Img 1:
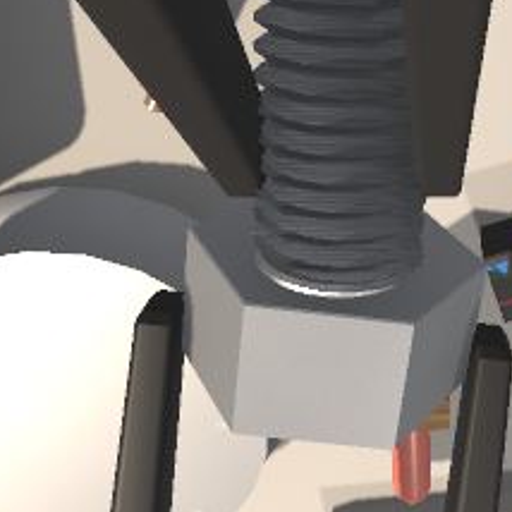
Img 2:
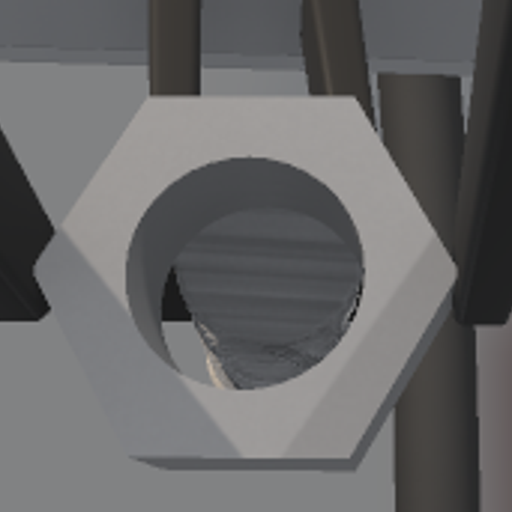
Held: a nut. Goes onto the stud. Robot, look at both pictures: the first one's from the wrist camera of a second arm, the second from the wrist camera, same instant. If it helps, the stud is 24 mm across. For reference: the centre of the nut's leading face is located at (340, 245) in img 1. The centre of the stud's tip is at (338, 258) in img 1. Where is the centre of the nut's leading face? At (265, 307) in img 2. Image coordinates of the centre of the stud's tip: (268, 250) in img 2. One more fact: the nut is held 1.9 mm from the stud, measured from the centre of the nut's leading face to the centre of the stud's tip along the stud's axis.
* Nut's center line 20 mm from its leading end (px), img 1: (325, 360)
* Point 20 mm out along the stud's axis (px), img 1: (333, 378)
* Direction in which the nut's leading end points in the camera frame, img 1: [0.15, -0.92, -0.35]
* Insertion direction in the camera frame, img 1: [0.07, -0.93, -0.36]
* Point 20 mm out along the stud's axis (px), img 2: (265, 208)
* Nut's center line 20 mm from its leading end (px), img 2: (245, 271)
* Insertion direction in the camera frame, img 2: [-0.07, 0.24, 0.97]
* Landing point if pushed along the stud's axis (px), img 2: (265, 310)
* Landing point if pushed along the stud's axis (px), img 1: (340, 234)
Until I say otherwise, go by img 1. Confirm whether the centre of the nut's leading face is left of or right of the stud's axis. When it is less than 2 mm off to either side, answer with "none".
none
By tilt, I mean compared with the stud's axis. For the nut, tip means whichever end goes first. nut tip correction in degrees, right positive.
-5
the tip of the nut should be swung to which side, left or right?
left
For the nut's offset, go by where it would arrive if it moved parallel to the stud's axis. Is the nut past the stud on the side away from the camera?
Yes
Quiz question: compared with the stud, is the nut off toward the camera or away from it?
Away from it
